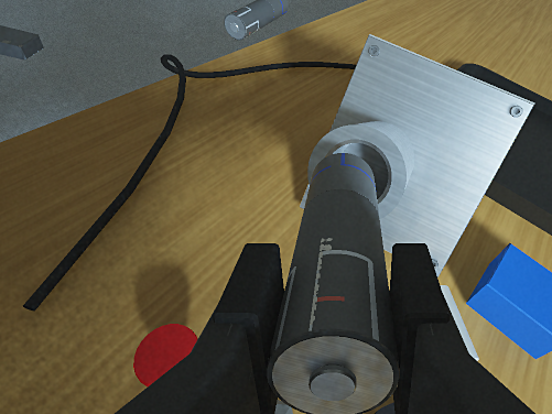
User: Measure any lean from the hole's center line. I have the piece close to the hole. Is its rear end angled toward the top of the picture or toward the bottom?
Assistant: Bottom

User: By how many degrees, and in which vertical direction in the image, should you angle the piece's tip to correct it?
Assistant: 15° down

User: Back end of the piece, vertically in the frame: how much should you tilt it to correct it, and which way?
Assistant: 15°, up

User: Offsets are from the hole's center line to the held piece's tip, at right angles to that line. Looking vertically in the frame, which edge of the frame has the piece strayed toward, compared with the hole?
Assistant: The bottom edge

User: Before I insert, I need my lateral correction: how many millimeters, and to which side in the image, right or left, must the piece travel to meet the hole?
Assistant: 2.6 mm, right

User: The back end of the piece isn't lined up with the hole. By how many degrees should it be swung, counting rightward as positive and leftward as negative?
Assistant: -13°
